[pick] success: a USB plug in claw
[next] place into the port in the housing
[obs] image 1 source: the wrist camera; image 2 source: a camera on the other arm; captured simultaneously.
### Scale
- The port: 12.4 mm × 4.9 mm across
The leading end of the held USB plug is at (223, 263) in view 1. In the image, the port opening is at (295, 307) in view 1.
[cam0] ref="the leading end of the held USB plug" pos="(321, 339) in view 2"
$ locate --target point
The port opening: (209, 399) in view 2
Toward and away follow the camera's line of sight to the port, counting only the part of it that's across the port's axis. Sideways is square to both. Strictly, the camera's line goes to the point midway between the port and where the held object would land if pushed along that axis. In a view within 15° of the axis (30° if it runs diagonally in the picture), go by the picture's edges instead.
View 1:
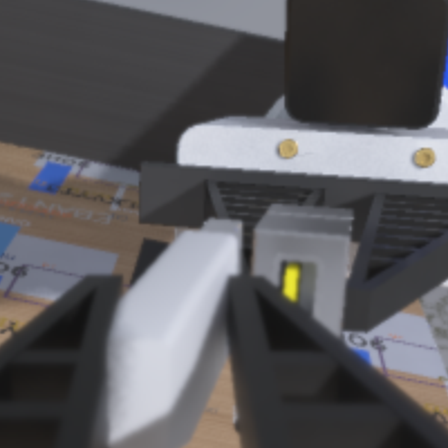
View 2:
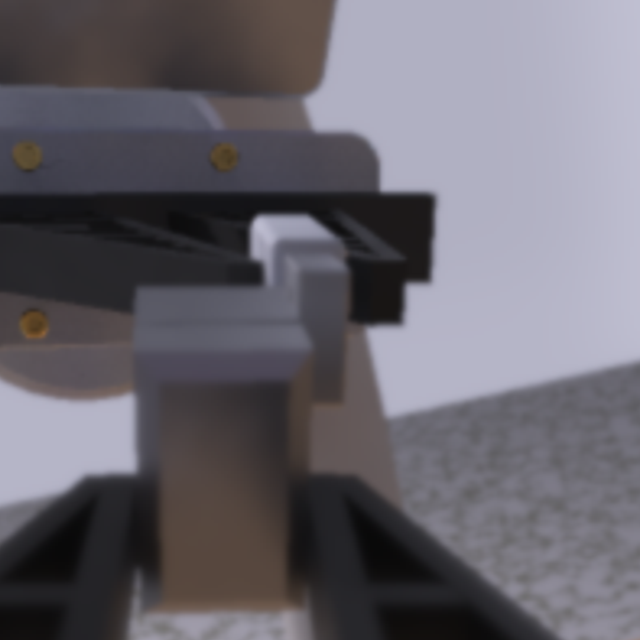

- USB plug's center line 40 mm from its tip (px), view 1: (148, 384)
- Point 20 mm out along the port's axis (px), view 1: (280, 354)
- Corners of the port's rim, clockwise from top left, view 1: (280, 259), (317, 262), (309, 353), (273, 349)
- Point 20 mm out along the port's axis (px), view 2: (201, 345)
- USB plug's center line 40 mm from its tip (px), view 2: (280, 278)
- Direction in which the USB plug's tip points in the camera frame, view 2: [0.04, 0.34, -0.94]
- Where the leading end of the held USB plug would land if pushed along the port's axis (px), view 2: (322, 341)
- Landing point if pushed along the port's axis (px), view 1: (224, 263)
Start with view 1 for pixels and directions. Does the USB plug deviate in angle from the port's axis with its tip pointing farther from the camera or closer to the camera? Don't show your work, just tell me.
Closer
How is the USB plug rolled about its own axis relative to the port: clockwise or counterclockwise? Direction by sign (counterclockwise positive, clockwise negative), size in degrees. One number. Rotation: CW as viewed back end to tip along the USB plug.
1
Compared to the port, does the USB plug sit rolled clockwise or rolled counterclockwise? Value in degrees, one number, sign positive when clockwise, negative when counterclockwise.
-1
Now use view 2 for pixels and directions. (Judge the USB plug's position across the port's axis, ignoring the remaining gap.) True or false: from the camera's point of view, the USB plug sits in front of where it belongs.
True
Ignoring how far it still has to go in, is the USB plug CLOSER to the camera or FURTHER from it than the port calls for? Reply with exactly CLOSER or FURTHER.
CLOSER
